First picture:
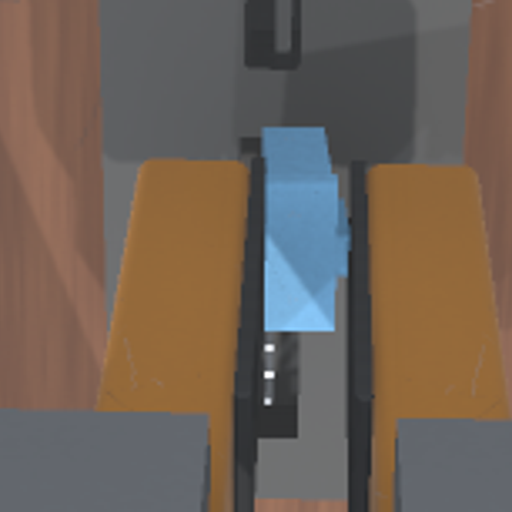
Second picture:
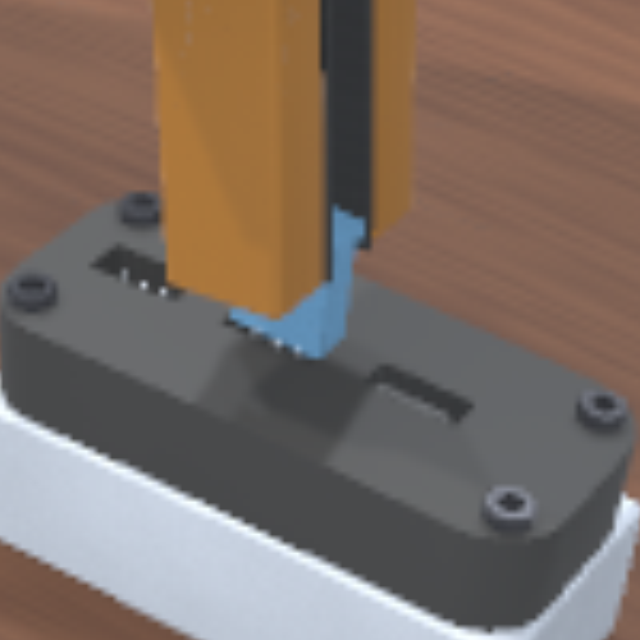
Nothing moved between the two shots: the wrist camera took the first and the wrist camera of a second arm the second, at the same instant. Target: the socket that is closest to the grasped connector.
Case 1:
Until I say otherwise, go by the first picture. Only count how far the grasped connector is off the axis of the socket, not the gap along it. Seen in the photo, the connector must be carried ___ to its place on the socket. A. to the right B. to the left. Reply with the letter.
B
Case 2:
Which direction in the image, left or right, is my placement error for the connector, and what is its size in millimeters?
Right, 2 mm
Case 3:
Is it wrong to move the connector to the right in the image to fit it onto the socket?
Yes
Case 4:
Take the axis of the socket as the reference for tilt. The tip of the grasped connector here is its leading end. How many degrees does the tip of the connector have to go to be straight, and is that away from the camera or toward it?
2.1°, toward the camera
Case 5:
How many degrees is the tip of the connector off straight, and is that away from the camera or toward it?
2.1°, away from the camera
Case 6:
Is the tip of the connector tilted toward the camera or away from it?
away
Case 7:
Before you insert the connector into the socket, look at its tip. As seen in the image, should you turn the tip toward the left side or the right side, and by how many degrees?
The right side, 3.1 degrees
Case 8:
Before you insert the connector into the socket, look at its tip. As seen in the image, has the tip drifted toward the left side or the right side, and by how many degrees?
The left side, 3.1 degrees
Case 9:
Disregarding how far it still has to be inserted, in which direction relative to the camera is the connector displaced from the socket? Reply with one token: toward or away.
toward
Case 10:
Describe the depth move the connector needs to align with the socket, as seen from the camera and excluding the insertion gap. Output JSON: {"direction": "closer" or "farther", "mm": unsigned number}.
{"direction": "farther", "mm": 2}
